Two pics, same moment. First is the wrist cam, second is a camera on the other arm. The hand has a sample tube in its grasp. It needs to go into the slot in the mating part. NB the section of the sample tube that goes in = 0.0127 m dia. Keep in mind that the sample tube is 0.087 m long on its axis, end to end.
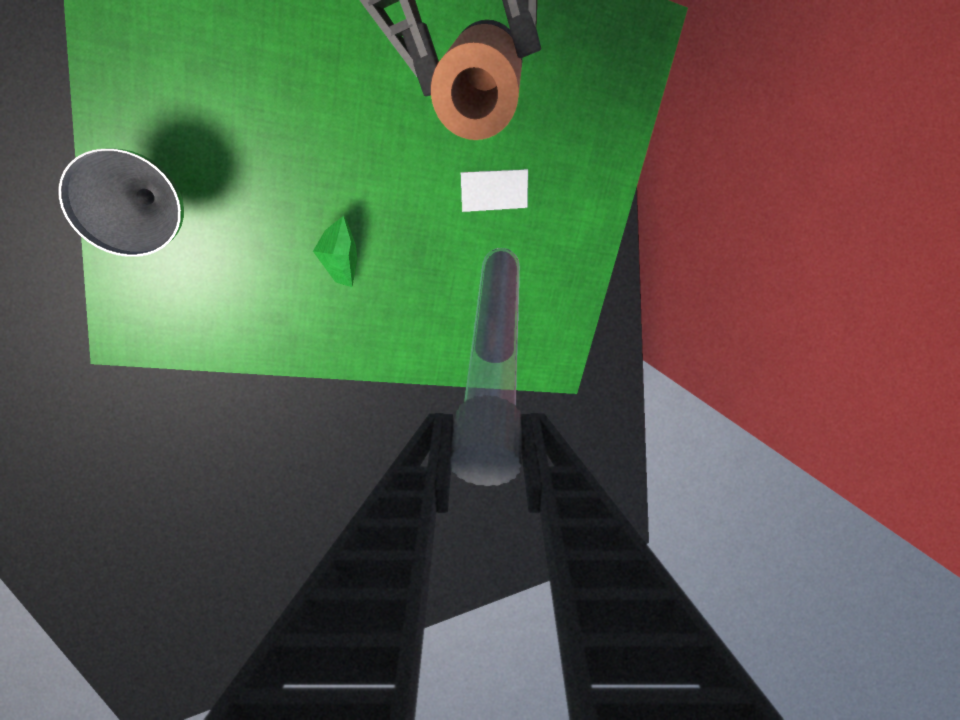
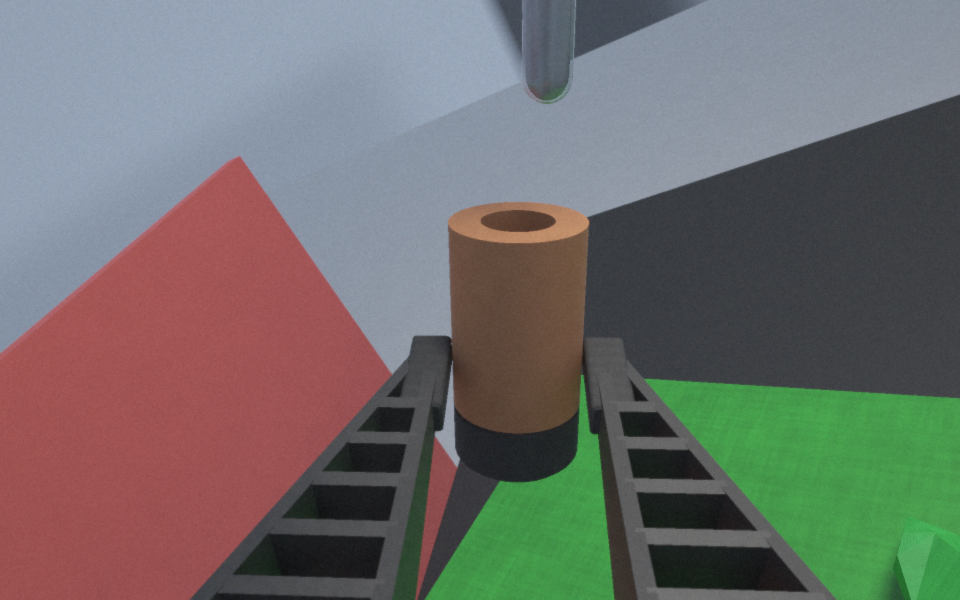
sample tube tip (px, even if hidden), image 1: (501, 257)
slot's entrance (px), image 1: (474, 94)
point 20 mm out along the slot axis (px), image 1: (467, 111)
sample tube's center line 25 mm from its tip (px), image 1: (498, 299)
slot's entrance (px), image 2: (518, 220)
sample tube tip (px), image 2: (546, 103)
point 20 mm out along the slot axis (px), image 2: (519, 115)
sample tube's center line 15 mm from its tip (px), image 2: (548, 39)
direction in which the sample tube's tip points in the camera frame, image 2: [0.01, 0.94, 0.35]
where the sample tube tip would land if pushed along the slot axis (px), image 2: (545, 166)
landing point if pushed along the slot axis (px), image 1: (504, 236)

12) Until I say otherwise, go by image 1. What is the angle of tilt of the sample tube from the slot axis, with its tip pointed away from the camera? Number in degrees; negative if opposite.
-2.1

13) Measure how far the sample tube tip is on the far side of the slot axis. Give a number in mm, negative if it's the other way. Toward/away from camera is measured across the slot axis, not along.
44.8

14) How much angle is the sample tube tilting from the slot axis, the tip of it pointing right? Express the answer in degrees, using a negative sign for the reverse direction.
-1.1

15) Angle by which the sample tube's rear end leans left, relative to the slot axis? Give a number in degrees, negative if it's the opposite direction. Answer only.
-1.1

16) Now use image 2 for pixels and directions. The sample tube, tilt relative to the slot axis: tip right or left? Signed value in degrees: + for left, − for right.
0.1
